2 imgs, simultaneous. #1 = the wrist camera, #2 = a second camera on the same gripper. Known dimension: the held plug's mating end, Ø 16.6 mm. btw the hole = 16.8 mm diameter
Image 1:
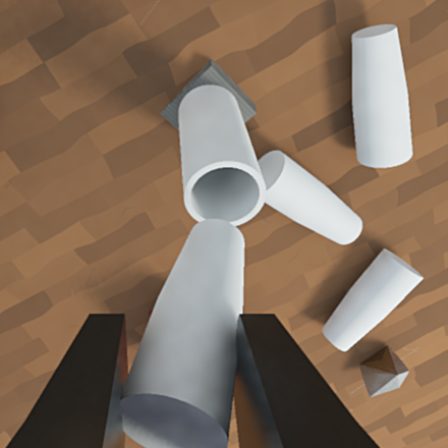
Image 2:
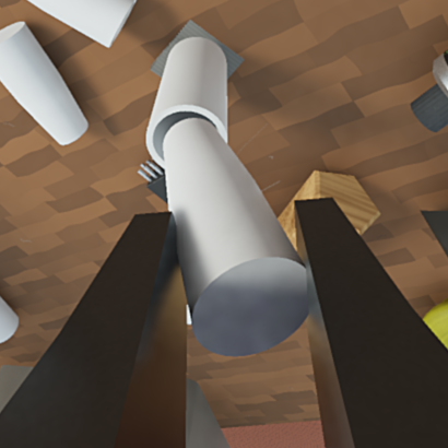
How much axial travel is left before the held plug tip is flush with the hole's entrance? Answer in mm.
9.9 mm
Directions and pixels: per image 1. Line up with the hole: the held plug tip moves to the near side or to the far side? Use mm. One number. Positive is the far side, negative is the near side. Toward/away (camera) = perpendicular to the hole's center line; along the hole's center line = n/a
-4.7
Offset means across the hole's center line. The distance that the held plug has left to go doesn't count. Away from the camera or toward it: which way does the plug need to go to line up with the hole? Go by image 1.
toward
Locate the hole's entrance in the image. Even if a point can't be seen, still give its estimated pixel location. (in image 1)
[224, 196]
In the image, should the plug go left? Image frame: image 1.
No
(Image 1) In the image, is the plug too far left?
Yes
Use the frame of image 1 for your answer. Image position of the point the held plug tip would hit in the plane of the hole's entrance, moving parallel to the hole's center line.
[212, 213]
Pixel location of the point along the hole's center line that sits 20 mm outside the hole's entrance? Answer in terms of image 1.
[236, 253]
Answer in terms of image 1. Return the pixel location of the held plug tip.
[216, 240]
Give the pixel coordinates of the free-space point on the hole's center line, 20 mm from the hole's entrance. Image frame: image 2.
[179, 194]
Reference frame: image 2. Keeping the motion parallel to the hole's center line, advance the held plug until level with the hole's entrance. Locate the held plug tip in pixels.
[194, 120]
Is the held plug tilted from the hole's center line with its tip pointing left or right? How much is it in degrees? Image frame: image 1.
14.7° right
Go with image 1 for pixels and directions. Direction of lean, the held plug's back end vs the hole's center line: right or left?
left
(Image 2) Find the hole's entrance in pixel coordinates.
[186, 140]
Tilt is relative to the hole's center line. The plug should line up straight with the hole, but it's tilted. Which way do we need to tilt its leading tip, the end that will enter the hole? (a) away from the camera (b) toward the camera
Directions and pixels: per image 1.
b
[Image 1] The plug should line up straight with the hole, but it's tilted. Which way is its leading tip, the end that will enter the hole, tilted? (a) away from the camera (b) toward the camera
a
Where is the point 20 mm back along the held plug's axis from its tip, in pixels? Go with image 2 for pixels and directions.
[213, 199]
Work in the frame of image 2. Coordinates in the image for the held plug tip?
[191, 143]
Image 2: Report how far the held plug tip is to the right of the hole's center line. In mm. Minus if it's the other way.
+1.2
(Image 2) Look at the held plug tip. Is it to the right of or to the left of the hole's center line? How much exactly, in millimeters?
1.2 mm right
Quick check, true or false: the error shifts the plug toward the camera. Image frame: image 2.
True
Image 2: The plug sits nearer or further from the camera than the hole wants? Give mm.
Nearer, 5.9 mm.
